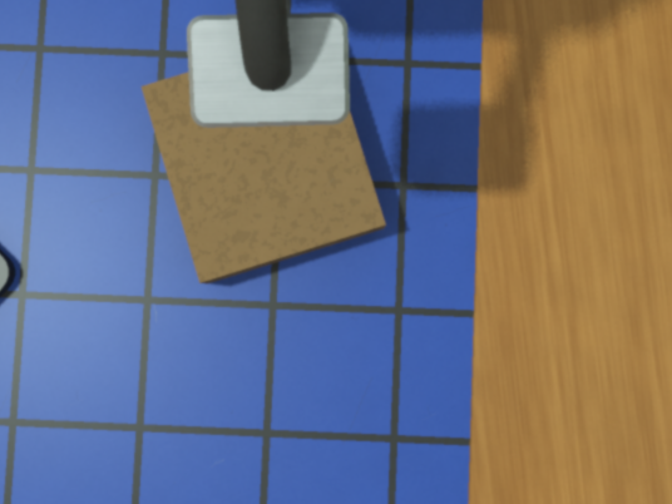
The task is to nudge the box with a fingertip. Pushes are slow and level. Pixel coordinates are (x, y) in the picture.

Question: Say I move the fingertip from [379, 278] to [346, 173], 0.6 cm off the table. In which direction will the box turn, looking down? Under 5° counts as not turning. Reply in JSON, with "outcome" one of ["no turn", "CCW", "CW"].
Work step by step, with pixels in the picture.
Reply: In the picture, it goes mostly up.
The center of mass is at [265, 159].
The push's line passes right of the center of mass.
Pushing up, right of the center of mass, turns it counterclockwise.
Answer: {"outcome": "CCW"}
